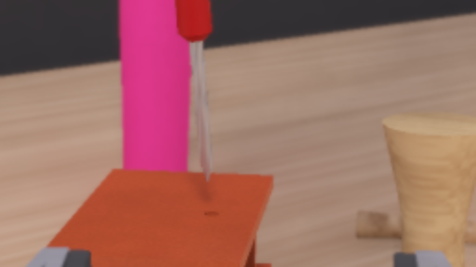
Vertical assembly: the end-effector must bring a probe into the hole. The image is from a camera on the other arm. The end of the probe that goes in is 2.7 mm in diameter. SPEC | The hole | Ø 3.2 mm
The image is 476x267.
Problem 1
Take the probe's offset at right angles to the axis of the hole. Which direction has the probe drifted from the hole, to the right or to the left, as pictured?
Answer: It has drifted to the left.
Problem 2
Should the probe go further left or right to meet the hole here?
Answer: right
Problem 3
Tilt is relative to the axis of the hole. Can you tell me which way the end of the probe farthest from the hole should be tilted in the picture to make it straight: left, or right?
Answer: Right
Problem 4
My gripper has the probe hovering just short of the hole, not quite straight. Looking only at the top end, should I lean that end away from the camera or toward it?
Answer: Away from the camera.
